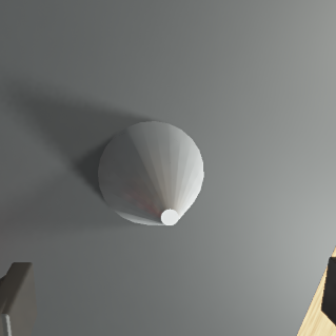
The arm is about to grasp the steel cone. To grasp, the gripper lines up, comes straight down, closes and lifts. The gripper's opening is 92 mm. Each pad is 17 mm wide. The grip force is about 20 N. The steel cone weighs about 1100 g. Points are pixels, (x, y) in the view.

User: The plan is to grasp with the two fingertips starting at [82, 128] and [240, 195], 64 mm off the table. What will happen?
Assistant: A finger catches its edge, and pushes it aside.
